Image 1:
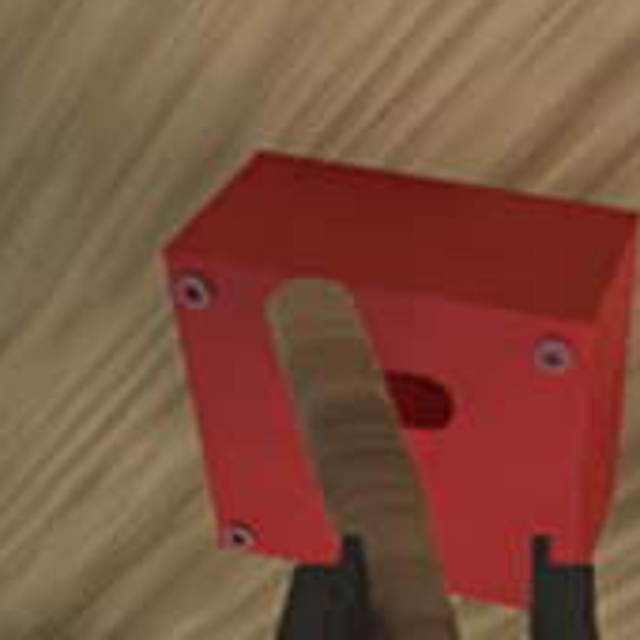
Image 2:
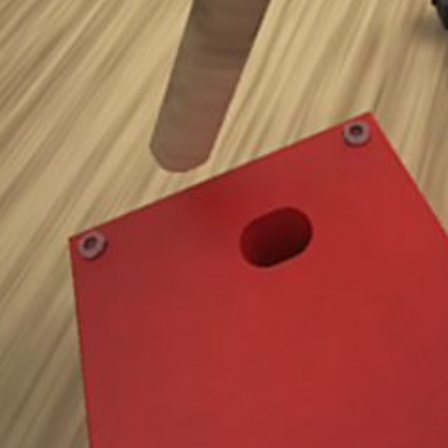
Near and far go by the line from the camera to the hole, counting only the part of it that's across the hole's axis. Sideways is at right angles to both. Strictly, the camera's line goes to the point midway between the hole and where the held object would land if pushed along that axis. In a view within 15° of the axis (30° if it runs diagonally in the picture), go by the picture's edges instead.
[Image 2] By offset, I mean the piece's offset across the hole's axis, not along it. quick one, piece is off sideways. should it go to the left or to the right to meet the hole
to the right

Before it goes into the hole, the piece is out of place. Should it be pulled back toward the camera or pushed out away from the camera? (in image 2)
Pulled back

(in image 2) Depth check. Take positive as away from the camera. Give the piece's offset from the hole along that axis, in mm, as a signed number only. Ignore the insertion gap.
+22.5

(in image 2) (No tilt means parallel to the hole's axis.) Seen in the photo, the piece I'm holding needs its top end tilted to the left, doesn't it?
Yes

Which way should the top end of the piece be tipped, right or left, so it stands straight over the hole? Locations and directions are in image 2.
It should be tipped left.

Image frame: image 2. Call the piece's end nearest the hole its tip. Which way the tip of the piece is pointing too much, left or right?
It points too much to the left.

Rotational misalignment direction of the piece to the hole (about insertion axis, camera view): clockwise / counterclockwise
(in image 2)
clockwise
